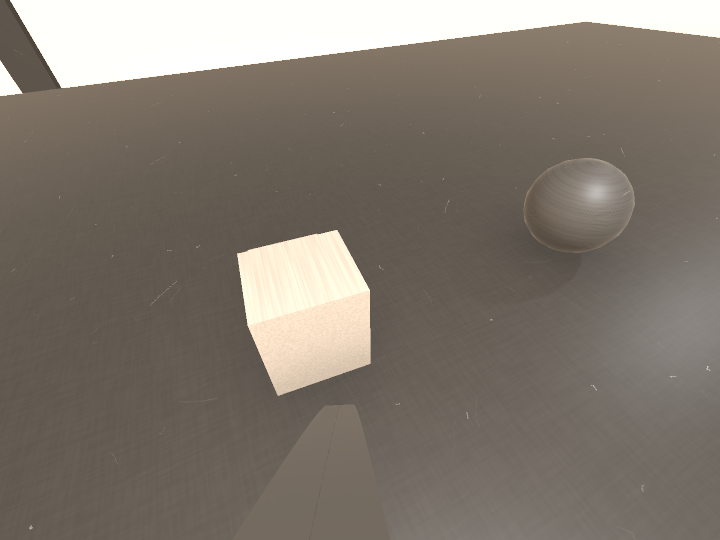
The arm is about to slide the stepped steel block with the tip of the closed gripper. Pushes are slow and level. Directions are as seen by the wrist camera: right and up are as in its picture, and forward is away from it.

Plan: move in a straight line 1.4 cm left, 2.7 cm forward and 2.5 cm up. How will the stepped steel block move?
It slides along with almost no turn.
